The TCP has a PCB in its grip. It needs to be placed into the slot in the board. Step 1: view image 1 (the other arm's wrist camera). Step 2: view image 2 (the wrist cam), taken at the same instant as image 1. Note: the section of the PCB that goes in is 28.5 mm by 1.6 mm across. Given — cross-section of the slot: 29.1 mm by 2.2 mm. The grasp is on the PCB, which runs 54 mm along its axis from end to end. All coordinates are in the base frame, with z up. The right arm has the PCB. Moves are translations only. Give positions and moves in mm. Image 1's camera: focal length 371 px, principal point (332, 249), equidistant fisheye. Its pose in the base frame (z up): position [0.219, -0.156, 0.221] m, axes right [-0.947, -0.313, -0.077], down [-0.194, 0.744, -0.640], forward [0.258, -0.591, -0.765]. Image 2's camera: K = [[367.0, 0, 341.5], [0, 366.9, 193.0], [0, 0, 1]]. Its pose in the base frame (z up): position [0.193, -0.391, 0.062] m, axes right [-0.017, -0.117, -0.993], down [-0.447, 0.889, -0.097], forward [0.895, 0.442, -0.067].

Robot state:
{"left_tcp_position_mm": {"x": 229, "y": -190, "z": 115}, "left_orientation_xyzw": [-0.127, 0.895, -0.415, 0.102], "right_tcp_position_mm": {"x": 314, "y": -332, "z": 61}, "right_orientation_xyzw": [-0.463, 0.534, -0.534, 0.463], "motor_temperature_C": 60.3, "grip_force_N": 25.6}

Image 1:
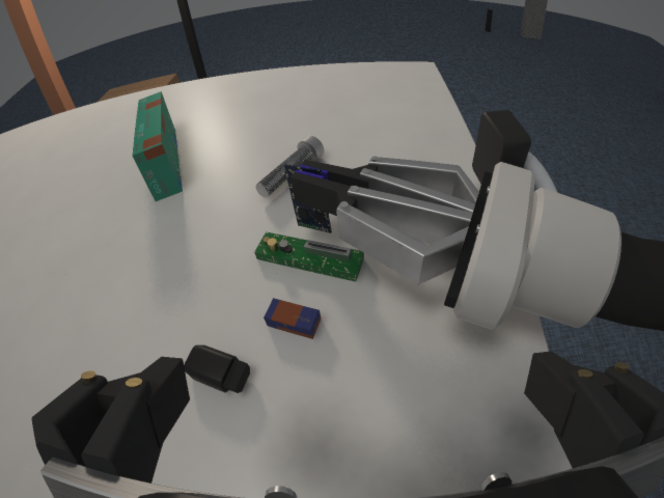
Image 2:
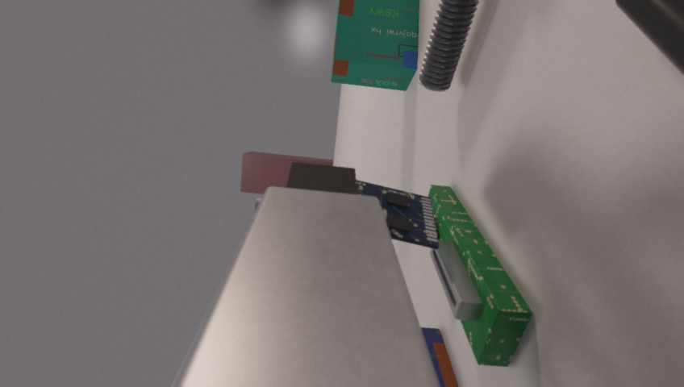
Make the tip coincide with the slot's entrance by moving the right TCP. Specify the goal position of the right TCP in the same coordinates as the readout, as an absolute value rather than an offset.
{"x": 300, "y": -319, "z": 58}
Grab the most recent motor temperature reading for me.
60.3 C
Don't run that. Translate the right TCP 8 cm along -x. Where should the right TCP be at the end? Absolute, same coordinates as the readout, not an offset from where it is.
{"x": 234, "y": -332, "z": 61}
